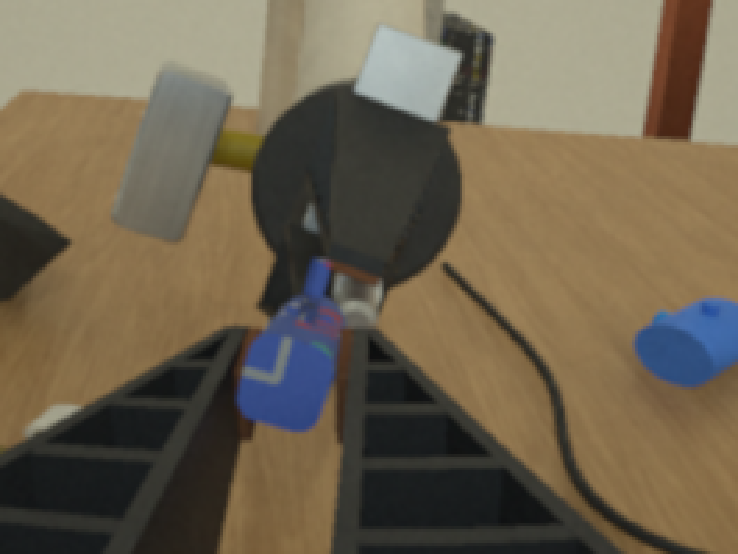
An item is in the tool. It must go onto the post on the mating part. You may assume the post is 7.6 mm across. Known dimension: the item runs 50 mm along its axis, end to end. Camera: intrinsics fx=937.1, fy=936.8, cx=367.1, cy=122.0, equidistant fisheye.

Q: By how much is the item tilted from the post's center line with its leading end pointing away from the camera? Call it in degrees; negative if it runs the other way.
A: +10

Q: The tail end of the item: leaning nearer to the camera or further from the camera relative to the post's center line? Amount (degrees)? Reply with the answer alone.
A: nearer, 10°

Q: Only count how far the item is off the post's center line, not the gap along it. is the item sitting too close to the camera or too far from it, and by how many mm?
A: too far from the camera, 1 mm

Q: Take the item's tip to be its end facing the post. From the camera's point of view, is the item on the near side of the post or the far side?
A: The far side.

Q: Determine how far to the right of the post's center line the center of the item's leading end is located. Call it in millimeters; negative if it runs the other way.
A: -7

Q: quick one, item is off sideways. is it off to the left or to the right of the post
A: to the left
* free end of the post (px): (355, 323)
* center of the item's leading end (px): (311, 328)
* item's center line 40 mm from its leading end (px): (291, 369)
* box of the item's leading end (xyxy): [277, 294, 346, 362]
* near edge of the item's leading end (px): (316, 294)
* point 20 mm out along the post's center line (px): (352, 362)
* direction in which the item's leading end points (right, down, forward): [0.00, 0.09, 1.00]
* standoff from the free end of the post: 3 mm
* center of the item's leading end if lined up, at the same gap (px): (354, 328)
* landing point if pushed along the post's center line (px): (312, 323)
